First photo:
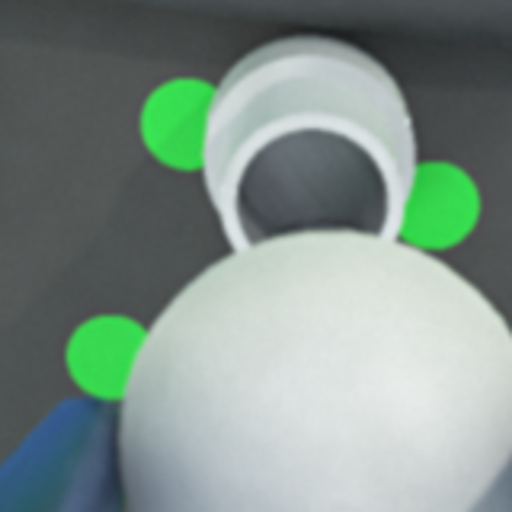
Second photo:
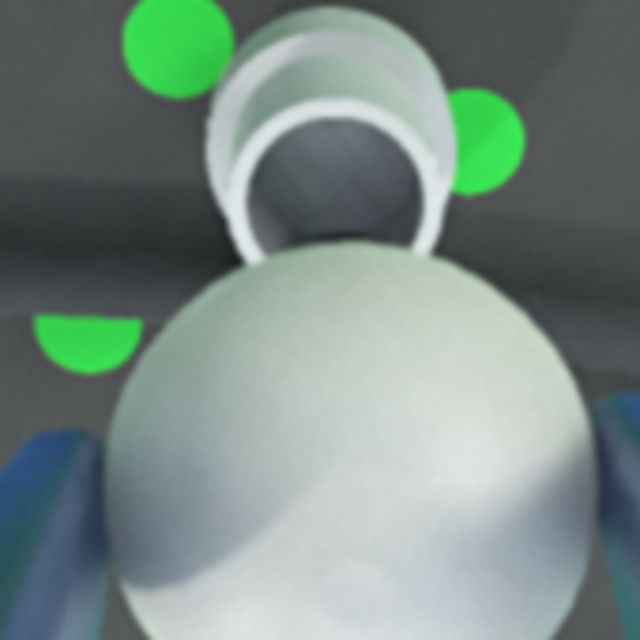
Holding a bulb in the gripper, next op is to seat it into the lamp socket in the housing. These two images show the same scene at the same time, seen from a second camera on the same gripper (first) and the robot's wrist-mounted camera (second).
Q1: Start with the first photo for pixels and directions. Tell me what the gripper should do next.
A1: It's lined up and straight, so push it straight in.

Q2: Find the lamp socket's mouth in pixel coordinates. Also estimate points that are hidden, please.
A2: [312, 203]

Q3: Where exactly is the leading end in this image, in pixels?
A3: [318, 296]

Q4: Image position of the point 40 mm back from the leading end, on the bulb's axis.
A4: [334, 492]

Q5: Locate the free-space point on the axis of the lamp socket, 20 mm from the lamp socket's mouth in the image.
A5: [316, 269]

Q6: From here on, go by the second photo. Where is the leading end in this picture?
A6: [343, 318]

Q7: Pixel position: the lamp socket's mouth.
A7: [335, 203]

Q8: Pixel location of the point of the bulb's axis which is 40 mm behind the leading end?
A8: [354, 550]

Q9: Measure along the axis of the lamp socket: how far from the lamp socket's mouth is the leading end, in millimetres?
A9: 27.7 mm

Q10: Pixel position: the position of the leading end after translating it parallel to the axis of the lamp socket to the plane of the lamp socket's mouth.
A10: [335, 205]

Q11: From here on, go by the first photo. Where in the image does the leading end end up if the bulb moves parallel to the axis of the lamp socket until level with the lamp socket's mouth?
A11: [312, 201]

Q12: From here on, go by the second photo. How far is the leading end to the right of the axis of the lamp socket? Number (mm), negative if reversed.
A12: 0.0
